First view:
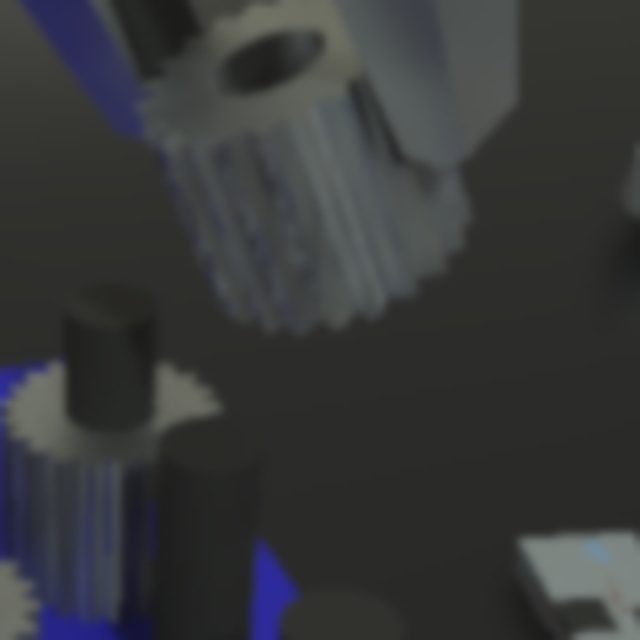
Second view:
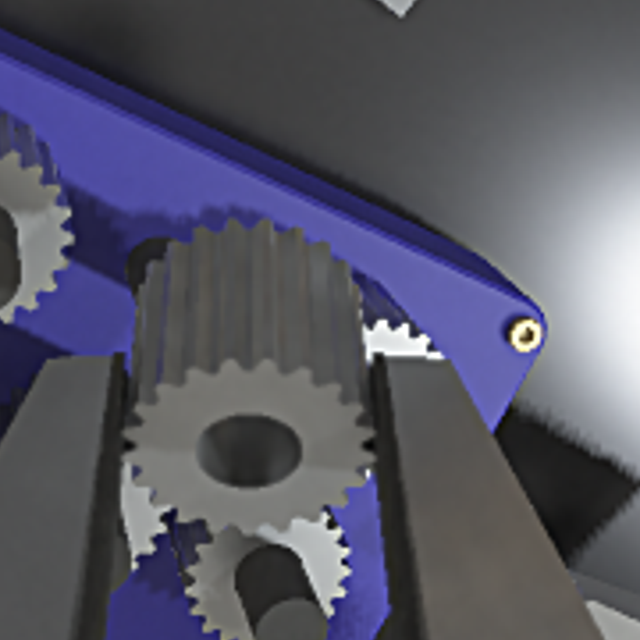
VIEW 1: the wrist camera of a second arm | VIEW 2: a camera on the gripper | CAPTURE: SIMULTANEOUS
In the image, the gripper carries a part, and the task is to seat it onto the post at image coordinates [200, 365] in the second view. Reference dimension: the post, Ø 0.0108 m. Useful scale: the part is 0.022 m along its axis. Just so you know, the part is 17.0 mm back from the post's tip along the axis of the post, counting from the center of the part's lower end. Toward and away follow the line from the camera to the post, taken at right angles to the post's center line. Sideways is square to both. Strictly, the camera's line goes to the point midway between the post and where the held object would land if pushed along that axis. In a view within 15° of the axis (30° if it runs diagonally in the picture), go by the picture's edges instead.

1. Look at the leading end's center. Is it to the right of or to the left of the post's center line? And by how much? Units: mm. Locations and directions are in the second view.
right, 8.6 mm

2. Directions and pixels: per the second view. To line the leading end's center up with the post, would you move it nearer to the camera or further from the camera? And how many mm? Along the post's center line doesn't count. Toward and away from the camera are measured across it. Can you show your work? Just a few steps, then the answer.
The second view: leading end at (248, 306), post at (200, 365)
The first view: leading end at (339, 251), post at (210, 443)
Let g be the gap along the axis, d the offset away from the second view's camera, and s the offset to the right in the second view
s ≈ 8.6 mm
In the second view it looks -3.9 mm out along the axis: 0.45 g + 0.89 d - 0.05 s = -3.9
In the first view it looks 19.6 mm out along the axis: 0.85 g - 0.5 d - 0.14 s = 19.6
Solving: g = 17.1 mm, d = -12.5 mm
So: further, 12.5 mm

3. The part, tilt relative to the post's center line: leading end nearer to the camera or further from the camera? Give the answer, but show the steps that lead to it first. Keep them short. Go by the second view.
Leading end at (248, 306)
20 mm back along its center line: (248, 435)
If it were straight, that would be at (291, 380)
The difference has a component of 36.7 px further from the camera
At about 8.6 px/mm, that's 36.7 / 8.6 = 4.3 mm
Its back end leans asin(4.3 / 20) = 12° that way, so its leading end points nearer to the camera
So: nearer

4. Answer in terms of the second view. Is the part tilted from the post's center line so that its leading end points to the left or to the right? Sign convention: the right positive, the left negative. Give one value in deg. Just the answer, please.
18
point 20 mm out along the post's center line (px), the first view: (218, 264)
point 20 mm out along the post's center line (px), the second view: (230, 437)
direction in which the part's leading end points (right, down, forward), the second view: [0.00, -0.56, 0.83]
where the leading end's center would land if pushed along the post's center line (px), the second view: (220, 256)
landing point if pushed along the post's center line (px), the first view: (326, 398)

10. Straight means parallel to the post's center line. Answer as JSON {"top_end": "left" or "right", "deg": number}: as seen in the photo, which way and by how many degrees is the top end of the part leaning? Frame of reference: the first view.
{"top_end": "left", "deg": 21}
